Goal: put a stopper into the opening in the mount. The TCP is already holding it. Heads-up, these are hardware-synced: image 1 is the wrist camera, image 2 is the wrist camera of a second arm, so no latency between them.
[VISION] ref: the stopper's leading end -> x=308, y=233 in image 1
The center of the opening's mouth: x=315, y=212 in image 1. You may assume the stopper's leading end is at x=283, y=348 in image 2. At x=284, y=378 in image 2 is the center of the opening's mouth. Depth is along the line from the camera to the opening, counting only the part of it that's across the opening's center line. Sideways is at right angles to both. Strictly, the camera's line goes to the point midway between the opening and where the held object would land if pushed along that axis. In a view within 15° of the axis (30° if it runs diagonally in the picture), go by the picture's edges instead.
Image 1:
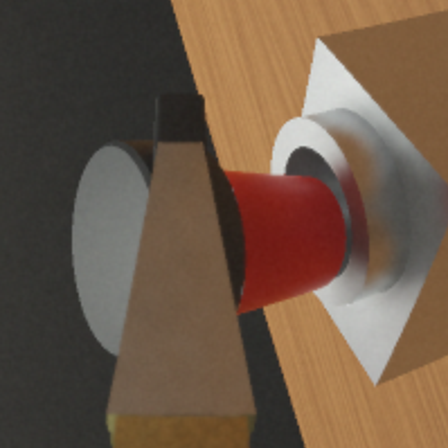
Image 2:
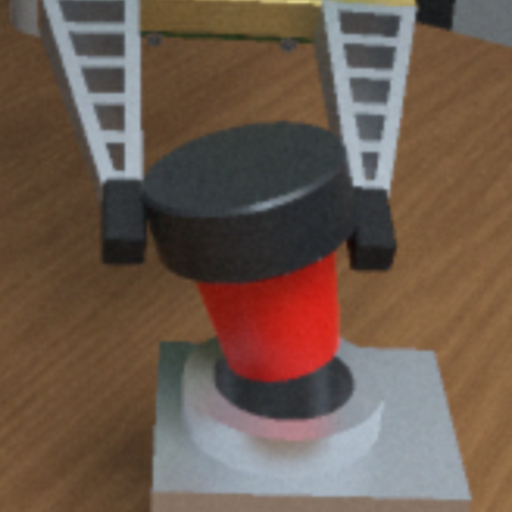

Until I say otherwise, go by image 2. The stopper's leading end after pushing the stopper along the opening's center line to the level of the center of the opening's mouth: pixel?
x=281, y=364
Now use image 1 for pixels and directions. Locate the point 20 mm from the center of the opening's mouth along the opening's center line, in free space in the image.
x=232, y=234
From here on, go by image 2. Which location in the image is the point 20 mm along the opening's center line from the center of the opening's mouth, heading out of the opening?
x=290, y=301
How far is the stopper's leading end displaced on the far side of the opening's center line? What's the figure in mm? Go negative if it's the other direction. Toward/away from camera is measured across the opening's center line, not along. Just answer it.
5.2
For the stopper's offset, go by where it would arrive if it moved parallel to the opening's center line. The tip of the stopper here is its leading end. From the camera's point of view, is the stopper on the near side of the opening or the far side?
The far side.
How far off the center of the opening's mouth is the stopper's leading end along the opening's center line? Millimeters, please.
4.5 mm
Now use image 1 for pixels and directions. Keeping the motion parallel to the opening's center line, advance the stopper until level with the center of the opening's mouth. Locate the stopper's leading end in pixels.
x=326, y=228
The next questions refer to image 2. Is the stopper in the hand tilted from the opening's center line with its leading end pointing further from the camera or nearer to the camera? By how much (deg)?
Nearer, 0.1°
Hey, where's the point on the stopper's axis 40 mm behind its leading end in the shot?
x=247, y=188
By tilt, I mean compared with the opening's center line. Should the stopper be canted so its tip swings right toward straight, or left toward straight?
Left
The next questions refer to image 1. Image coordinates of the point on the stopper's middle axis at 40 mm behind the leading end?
x=139, y=249
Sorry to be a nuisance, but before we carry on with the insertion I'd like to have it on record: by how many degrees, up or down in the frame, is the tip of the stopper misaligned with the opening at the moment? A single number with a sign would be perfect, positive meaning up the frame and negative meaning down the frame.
-7.4°
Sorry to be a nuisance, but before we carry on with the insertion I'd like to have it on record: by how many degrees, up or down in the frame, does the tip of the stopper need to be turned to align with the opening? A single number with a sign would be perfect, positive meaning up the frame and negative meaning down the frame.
+7.4°
